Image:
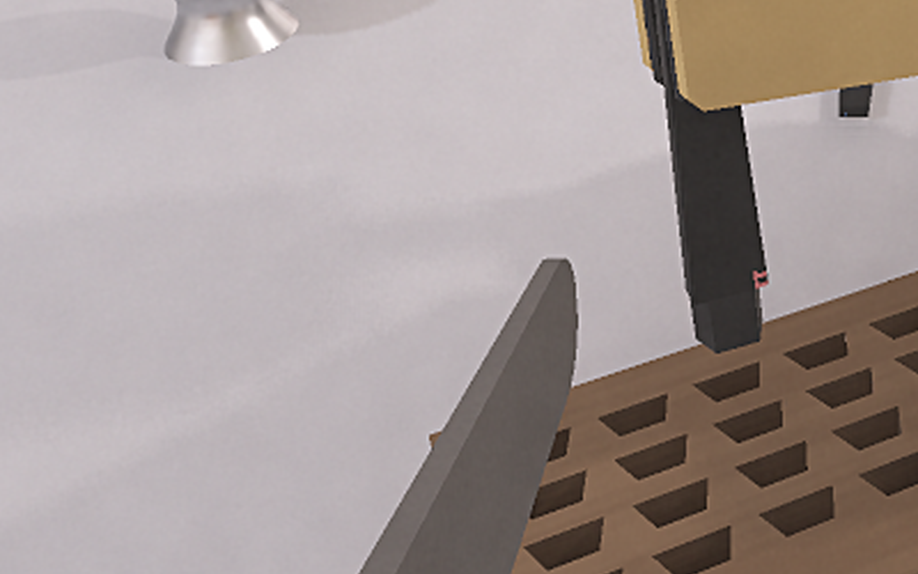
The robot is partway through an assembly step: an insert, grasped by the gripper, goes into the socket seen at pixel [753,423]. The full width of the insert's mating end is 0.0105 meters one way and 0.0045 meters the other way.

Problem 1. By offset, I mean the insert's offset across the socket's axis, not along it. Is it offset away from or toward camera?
Toward
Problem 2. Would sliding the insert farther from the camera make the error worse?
No
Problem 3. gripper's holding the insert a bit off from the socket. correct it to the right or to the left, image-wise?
to the right
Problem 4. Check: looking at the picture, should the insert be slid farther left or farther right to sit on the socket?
Farther right
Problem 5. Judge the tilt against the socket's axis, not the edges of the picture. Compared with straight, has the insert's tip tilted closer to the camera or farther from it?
Closer to the camera.
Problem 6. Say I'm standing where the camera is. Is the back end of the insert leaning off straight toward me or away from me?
Away
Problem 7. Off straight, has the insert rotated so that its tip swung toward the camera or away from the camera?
Toward the camera
